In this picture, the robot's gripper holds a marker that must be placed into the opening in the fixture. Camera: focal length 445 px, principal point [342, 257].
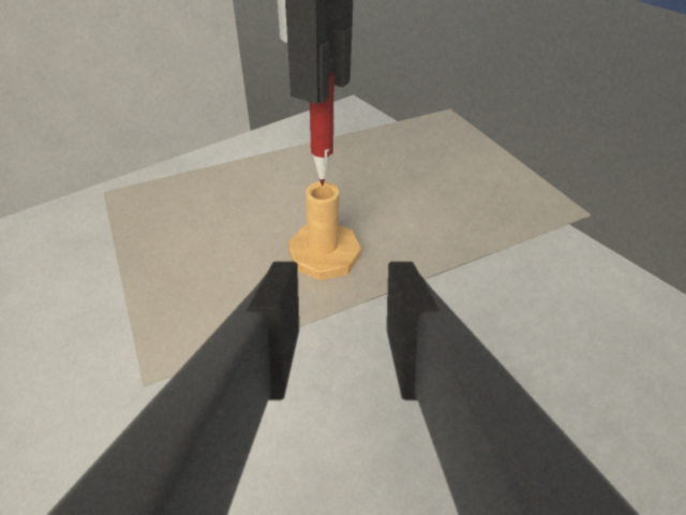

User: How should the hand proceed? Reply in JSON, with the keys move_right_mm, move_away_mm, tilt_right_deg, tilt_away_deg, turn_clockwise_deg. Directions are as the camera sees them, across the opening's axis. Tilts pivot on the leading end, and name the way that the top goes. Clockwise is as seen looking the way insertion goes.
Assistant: {"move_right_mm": 0.1, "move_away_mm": -0.1, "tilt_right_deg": 0, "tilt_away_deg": 0, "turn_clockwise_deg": 0}
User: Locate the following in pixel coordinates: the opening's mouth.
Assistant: [322, 191]
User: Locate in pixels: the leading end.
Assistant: [322, 185]
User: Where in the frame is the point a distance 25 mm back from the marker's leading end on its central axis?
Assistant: [322, 153]
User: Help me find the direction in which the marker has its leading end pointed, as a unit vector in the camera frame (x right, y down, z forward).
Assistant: [-0.03, 0.70, 0.72]
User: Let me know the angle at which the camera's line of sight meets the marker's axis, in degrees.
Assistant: 53
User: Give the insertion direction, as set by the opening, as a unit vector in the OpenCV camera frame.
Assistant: [-0.03, 0.69, 0.72]
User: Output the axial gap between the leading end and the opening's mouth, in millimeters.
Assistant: 4.8
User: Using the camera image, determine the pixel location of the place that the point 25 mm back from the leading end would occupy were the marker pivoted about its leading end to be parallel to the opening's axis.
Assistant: [322, 153]
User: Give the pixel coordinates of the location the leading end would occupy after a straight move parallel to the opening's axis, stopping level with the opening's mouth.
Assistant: [322, 191]
